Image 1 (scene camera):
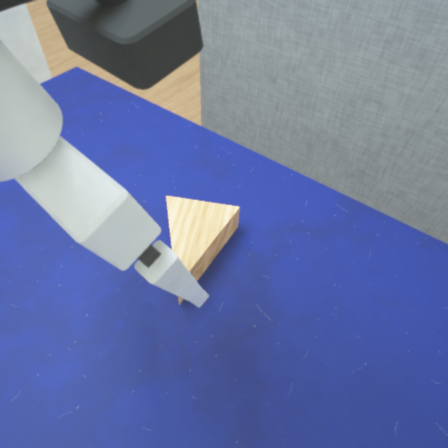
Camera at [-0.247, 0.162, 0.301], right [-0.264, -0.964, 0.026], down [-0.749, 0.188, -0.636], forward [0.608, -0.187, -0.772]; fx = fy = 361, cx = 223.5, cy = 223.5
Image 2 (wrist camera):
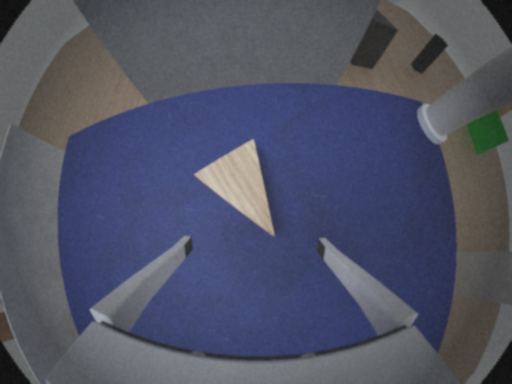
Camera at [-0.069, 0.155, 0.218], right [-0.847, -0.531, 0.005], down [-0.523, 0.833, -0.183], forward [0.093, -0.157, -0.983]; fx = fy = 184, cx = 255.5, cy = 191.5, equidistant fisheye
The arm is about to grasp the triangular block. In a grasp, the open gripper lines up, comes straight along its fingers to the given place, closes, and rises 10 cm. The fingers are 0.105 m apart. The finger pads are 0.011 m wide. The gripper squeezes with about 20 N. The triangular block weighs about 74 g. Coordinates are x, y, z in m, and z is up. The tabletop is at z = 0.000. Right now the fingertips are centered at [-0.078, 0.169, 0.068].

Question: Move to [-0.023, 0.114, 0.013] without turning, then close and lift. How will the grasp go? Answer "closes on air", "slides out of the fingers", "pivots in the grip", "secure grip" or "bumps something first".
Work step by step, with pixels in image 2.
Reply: Open fingertips: [197, 173] and [285, 174]
Their height above the table: 0.013 m
Way in: clear.
The fingers overlap it by 0.022 m from their tips.
Width at the pads: 0.073 m
Once gripped, the pads press on it about 5° from head-on.
Weight: about 74 g
Center of mass: [240, 184]
The pads can hold that.
Answer: secure grip

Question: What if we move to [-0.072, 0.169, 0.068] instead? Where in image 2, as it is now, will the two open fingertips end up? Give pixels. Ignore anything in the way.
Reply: [187, 238] and [311, 241]

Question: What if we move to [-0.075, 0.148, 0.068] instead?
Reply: [203, 220] and [326, 221]

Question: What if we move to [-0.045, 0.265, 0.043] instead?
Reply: [138, 289] and [228, 304]

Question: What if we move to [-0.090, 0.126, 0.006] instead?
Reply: [238, 212] and [325, 213]

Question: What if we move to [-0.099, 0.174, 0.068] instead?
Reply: [210, 261] and [333, 260]

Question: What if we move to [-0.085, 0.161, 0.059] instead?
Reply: [206, 238] and [324, 238]

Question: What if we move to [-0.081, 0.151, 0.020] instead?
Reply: [217, 226] and [313, 227]
